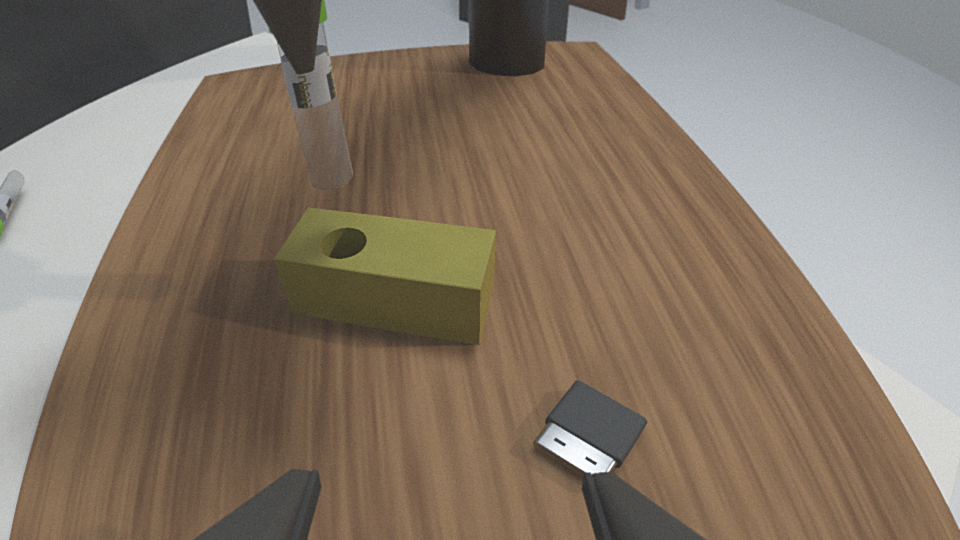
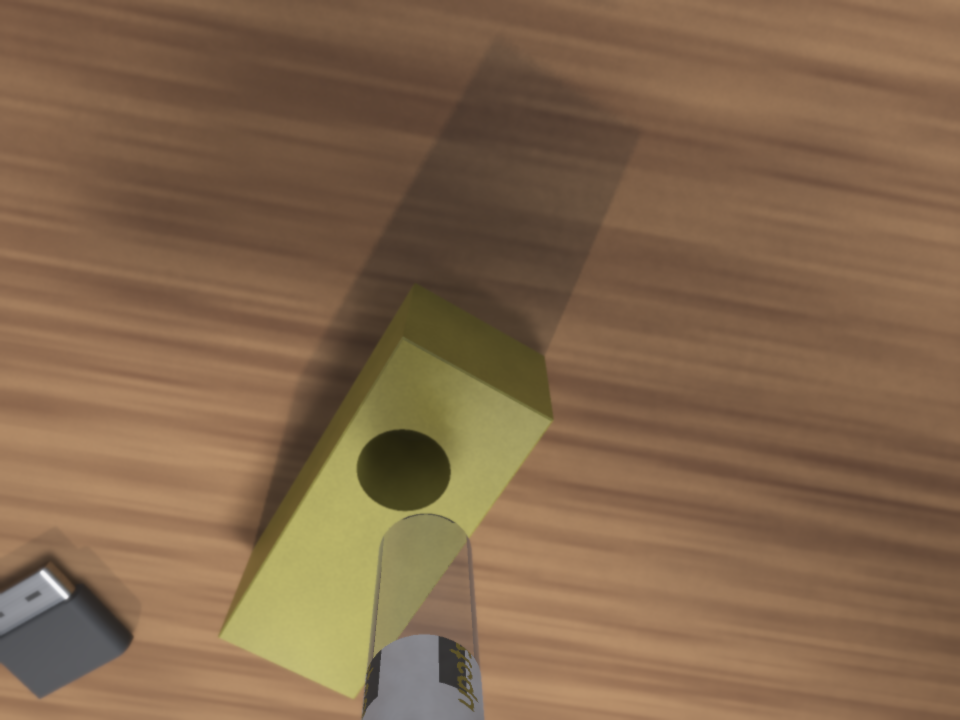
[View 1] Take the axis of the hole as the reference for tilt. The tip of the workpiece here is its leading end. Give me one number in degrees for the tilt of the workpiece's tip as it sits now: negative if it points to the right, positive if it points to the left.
-3°

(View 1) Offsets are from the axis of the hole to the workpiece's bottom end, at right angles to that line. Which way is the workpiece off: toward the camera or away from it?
Away from the camera, 6.3 mm.

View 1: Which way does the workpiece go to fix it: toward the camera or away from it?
Toward the camera, 6.3 mm.

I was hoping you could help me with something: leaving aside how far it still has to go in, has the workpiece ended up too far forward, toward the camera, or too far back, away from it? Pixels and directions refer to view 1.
back

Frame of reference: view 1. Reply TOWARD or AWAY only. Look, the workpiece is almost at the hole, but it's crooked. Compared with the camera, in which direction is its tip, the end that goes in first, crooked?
TOWARD

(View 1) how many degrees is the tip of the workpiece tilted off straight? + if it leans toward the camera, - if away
+3°
